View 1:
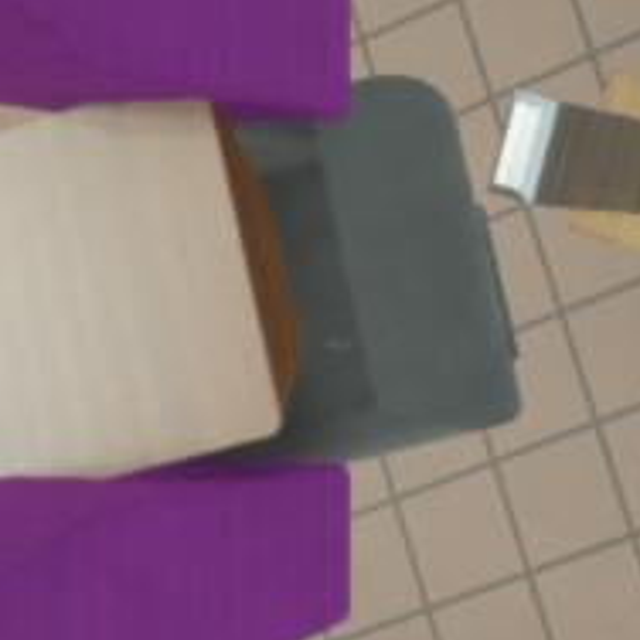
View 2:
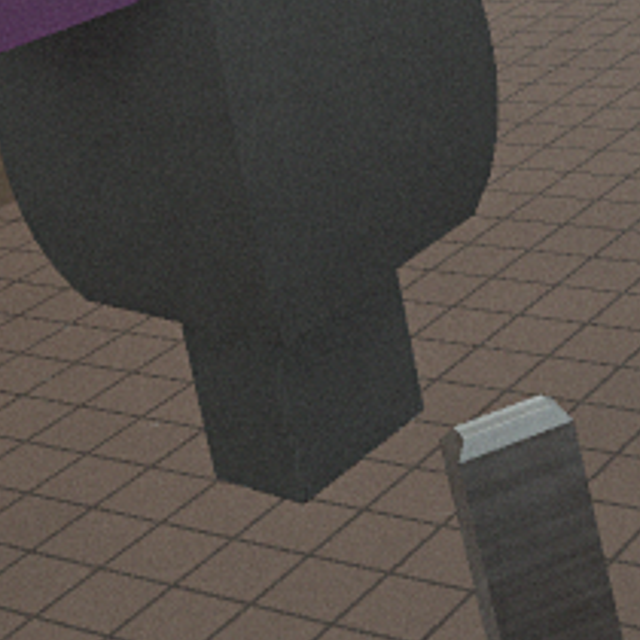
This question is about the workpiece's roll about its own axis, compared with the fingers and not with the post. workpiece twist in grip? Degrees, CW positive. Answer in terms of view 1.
-14°
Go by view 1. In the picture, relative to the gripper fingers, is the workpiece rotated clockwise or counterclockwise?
It's rotated counterclockwise.
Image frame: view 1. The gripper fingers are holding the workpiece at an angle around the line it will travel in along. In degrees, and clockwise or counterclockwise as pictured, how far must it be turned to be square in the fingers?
14 degrees, clockwise
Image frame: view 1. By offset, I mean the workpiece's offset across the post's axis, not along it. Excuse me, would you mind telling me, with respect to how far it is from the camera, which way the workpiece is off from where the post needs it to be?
Too far from the camera
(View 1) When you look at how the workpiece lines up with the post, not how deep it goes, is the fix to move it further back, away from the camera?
No
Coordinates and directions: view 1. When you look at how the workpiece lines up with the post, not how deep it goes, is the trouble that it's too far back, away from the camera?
Yes
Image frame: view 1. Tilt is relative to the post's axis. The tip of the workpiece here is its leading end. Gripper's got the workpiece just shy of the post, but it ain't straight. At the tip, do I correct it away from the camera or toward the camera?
Toward
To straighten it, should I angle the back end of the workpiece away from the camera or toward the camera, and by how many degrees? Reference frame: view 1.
Away from the camera, 3 degrees
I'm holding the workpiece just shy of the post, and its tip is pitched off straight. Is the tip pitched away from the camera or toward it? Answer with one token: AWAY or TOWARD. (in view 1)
AWAY
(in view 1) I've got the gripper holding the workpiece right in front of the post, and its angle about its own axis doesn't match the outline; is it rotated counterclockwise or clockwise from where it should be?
It's rotated 31° counterclockwise from where it should be.
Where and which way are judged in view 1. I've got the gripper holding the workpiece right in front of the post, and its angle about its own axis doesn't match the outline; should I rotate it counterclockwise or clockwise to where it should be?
Rotate it 31° clockwise.
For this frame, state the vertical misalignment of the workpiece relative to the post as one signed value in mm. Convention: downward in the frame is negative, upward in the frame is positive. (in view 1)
-12.5 mm
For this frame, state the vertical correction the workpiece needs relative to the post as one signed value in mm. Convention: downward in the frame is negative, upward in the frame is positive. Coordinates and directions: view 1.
+12.5 mm
